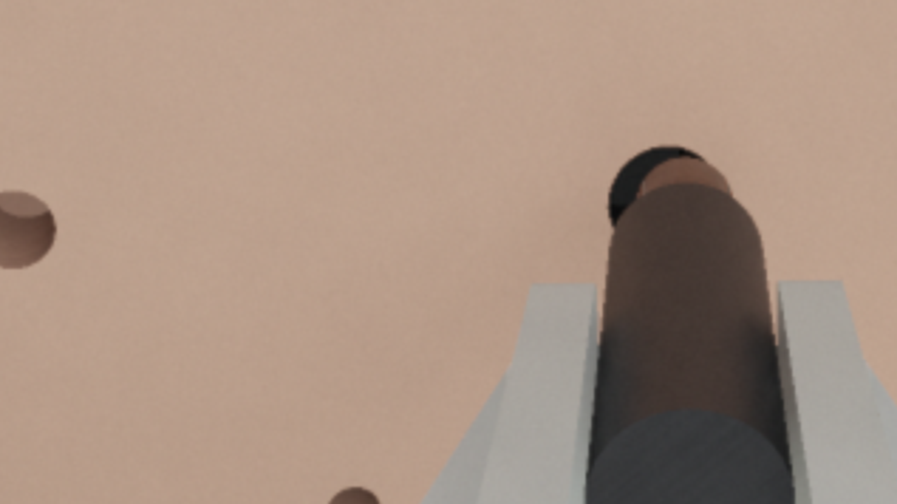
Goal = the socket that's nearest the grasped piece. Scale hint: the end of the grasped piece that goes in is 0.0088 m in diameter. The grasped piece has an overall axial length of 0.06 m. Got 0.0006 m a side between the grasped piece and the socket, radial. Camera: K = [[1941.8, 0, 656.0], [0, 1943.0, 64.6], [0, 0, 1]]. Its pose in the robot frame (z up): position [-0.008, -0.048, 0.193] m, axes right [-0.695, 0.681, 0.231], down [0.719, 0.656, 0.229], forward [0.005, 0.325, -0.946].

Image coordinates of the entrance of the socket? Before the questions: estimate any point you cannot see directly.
(664, 201)

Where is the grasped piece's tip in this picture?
(685, 202)

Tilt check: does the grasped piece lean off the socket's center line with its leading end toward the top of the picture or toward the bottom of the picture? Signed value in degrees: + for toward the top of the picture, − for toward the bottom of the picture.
0

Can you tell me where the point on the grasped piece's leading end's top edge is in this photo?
(685, 158)

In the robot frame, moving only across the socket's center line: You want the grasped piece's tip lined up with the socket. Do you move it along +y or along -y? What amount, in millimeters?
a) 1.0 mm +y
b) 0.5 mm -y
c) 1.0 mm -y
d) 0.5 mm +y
c

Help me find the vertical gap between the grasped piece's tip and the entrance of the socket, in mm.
1.2 mm

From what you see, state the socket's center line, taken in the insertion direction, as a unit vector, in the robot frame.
[0.00, 0.00, -1.00]

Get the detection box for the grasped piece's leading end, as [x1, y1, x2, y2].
[639, 158, 730, 245]

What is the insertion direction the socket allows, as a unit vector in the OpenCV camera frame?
[-0.23, -0.23, 0.95]

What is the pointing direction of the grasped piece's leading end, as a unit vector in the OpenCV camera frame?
[0.01, -0.24, 0.97]

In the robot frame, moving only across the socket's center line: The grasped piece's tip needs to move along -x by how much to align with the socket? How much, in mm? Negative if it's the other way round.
-1.3

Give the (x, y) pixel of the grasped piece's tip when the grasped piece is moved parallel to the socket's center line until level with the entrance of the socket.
(682, 198)

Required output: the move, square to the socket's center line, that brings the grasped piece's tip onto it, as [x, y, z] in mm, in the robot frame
[1.3, -1.0, 0.0]

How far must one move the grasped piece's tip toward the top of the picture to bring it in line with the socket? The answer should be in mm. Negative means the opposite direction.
-0.2

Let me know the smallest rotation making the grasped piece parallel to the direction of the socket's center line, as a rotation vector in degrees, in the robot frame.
[-9, -10, 0]

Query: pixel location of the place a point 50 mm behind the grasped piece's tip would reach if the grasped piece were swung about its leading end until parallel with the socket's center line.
(867, 423)
